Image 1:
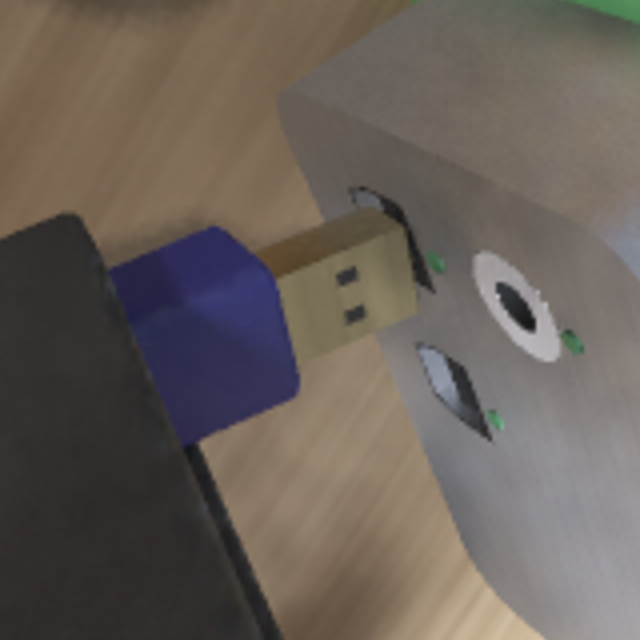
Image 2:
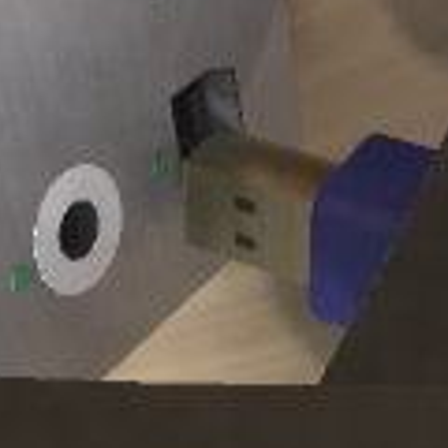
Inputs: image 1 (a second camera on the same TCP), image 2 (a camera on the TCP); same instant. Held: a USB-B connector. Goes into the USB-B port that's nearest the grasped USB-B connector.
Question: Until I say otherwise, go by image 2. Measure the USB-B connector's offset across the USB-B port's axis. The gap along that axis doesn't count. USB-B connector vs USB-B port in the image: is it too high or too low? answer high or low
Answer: low

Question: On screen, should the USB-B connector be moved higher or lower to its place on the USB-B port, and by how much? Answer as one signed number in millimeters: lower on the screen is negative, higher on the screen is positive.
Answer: +4.3 mm

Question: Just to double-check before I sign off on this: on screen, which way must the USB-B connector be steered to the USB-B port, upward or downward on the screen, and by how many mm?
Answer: Upward, 4.3 mm

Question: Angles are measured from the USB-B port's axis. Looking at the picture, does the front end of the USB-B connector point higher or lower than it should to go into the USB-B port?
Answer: higher

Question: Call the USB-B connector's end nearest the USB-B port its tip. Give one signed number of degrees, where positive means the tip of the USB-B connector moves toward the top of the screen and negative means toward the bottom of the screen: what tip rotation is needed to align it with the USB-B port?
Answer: -6

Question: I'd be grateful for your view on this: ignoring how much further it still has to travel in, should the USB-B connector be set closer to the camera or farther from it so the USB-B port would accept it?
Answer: farther

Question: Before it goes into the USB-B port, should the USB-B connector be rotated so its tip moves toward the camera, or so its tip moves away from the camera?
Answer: It should be rotated so its tip moves away from the camera.

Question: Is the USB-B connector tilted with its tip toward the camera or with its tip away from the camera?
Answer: It's tilted 10° with its tip toward the camera.
